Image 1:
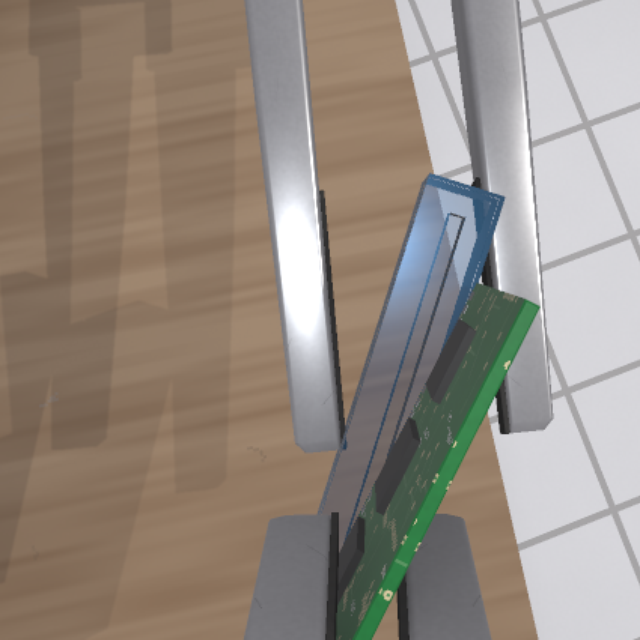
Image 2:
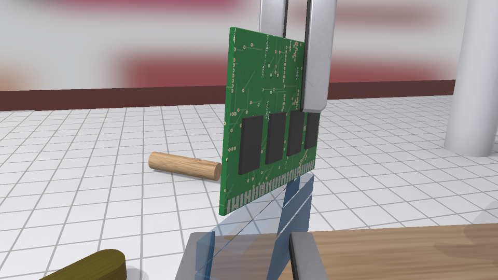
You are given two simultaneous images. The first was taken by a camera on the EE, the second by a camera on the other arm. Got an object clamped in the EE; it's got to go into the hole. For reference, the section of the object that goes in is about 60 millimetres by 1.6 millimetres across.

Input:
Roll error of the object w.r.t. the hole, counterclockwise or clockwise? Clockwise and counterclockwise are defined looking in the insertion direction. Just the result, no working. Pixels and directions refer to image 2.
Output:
Clockwise
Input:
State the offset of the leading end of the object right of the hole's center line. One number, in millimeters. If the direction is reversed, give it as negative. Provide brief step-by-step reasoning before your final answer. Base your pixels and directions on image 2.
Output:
Leading end at (276, 187), hole at (271, 198)
Gap along the axis ≈ 1.3 mm
Pushed straight in, it lands at (276, 191)
Its miss has a component of 4.2 px right
Scale that way ≈ 3.2 px/mm
Offset = 4.2 / 3.2 = 1.3 mm
So: 1.3
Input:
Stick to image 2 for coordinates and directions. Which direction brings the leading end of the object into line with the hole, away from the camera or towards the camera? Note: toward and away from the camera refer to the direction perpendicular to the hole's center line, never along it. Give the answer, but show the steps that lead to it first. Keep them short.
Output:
Leading end at (276, 187), hole at (271, 198)
Gap along the axis ≈ 1.3 mm
Pushed straight in, it lands at (276, 191)
Its miss has a component of 8.2 px away from the camera
Scale that way ≈ 1.1 px/mm
Offset = 8.2 / 1.1 = 7.5 mm
So: Towards
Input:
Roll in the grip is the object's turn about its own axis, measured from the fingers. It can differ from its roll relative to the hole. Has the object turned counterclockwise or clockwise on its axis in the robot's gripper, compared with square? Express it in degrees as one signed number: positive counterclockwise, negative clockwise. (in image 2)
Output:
-27
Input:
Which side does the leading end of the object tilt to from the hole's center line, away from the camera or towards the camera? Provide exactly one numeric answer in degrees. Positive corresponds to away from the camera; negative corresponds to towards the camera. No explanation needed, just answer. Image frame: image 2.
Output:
0
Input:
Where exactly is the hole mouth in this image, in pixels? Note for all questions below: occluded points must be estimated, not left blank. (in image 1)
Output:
(391, 424)
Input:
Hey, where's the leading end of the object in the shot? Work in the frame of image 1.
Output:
(382, 481)
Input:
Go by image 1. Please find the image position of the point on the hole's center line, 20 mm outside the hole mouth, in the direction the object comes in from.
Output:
(395, 452)
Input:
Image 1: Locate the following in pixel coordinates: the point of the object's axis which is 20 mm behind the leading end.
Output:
(383, 518)
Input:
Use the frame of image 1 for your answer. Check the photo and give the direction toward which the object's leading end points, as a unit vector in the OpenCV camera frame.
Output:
[0.00, 0.02, 1.00]
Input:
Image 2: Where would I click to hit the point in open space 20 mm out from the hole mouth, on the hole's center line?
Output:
(276, 134)
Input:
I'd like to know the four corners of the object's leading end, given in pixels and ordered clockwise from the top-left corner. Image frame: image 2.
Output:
(220, 213), (309, 168), (313, 169), (225, 215)
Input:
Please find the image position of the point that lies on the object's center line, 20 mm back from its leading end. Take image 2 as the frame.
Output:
(282, 126)
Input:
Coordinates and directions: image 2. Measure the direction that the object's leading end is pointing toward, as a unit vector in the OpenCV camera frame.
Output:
[-0.07, 0.98, 0.19]
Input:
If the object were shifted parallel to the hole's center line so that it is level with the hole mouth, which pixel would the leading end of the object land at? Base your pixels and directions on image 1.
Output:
(381, 479)
